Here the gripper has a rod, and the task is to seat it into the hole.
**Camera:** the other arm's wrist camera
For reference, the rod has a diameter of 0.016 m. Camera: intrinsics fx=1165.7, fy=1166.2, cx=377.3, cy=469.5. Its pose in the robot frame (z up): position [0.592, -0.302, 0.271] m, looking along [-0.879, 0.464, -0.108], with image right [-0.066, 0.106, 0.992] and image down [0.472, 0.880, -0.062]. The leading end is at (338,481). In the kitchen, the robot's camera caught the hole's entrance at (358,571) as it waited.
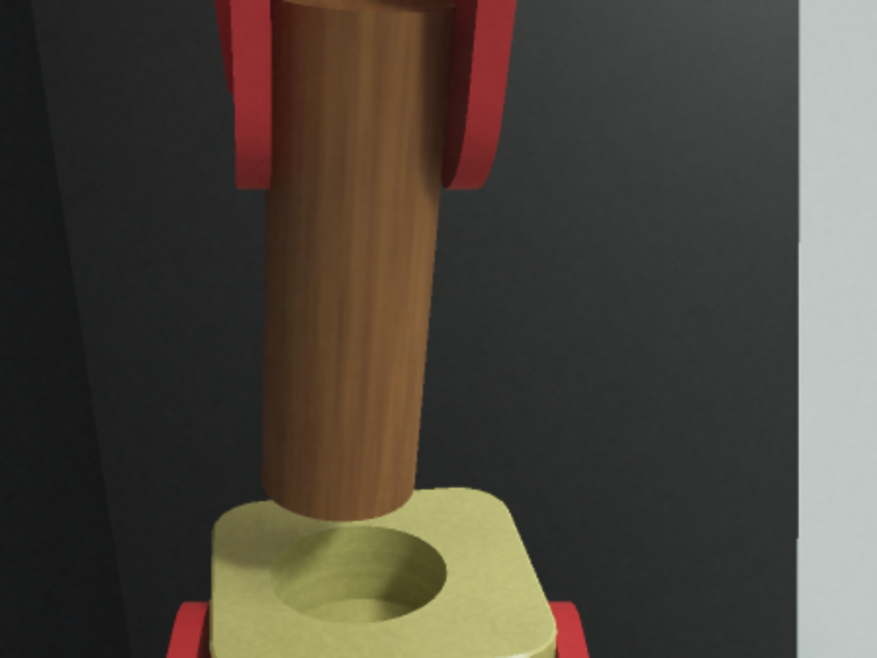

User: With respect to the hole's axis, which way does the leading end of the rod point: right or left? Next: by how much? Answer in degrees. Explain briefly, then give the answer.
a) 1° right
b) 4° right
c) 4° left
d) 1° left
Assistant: Leading end at (338,481)
30 mm back along its center line: (352,199)
If it were straight, that would be at (327,197)
The difference has a component of 25.0 px right
At about 10.82 px/mm, that's 25.0 / 10.82 = 2.3 mm
Its tail end leans asin(2.3 / 30) = 4° that way, so its leading end points left
=> c

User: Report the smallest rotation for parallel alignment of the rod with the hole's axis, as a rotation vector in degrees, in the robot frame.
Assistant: [5, 0, -1]

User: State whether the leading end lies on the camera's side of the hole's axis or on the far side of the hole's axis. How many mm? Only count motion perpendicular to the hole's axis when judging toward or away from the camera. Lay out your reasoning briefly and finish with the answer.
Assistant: Leading end at (338,481), hole at (358,571)
Gap along the axis ≈ 11.1 mm
Pushed straight in, it lands at (341,570)
Its miss has a component of 2.0 px away from the camera
Scale that way ≈ 5.01 px/mm
Offset = 2.0 / 5.01 = 0.4 mm
=> far side, 0.4 mm

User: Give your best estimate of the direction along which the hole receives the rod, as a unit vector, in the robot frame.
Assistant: [0.00, 1.00, -0.09]

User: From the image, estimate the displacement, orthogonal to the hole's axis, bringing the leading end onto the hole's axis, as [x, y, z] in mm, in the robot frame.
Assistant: [0.2, 0.2, 1.8]

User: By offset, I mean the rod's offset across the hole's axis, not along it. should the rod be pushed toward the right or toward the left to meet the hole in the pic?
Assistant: toward the right

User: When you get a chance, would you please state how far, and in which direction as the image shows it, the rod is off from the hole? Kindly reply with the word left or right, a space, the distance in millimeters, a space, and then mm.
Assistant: left 1.8 mm
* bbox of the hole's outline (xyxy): [269, 525, 447, 623]
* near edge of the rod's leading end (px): (338,521)
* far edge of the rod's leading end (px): (337,445)
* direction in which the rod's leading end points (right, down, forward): [-0.06, 0.87, 0.49]
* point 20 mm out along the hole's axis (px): (353,404)
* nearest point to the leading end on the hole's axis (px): (355,482)
